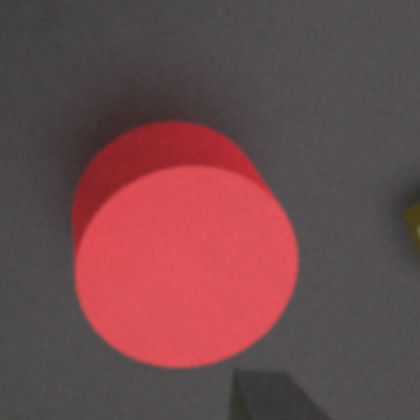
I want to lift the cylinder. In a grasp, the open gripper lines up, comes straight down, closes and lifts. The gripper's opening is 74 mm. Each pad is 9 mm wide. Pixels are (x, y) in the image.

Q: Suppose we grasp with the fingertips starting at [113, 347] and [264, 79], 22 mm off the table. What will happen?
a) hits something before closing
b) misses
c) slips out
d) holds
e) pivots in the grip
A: d
